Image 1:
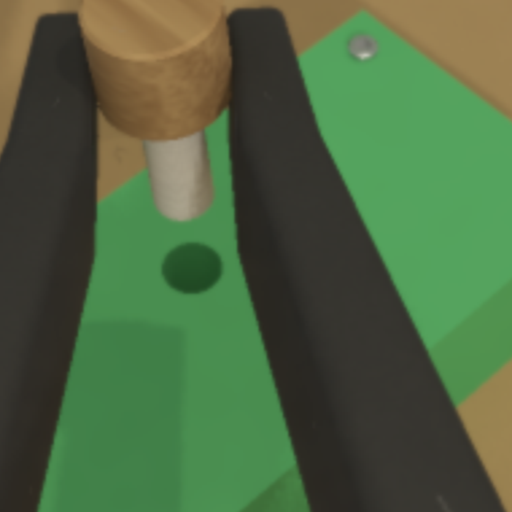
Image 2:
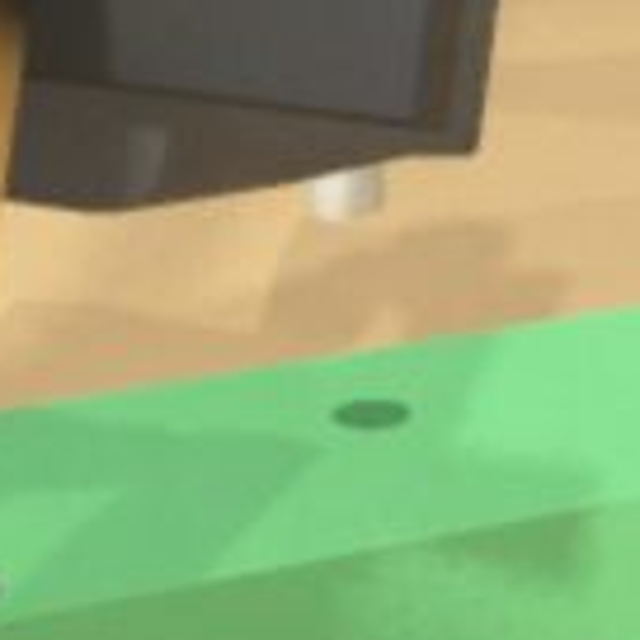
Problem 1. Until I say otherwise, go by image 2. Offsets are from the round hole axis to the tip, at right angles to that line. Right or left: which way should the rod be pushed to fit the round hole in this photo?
It should be pushed to the right.

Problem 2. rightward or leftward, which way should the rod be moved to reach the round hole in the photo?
rightward

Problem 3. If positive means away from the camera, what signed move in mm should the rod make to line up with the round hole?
+5.6 mm

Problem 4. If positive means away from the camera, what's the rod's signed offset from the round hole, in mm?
-5.6 mm
